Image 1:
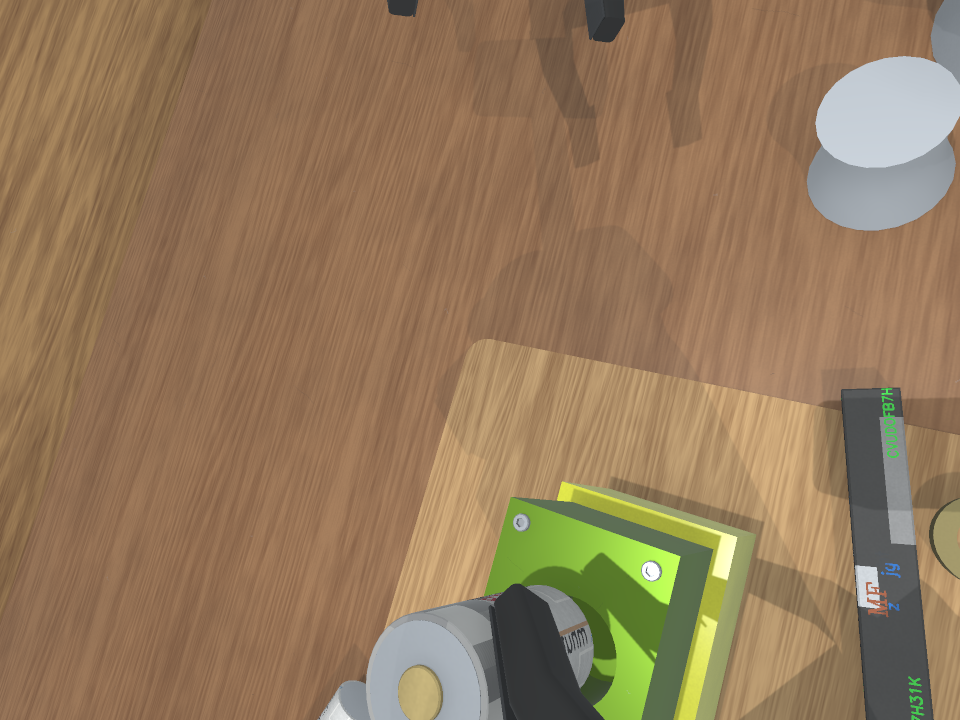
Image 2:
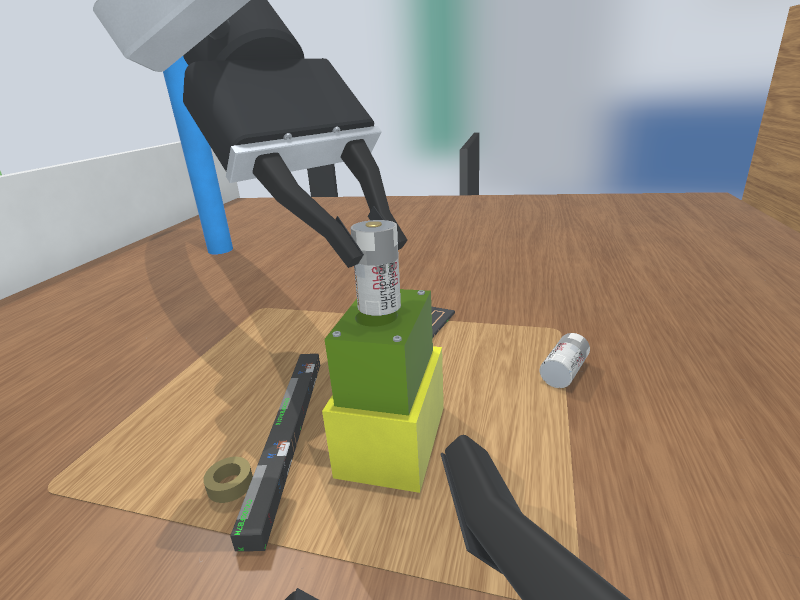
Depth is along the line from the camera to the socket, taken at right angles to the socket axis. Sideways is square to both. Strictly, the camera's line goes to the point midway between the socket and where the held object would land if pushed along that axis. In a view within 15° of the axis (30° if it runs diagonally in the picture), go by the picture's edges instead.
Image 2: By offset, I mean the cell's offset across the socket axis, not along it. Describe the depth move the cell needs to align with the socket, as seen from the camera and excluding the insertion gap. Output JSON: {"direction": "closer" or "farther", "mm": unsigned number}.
{"direction": "farther", "mm": 3}
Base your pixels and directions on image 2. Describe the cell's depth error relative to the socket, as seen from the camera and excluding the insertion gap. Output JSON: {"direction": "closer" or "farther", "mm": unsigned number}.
{"direction": "closer", "mm": 3}
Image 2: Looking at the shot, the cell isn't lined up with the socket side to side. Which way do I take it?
Left
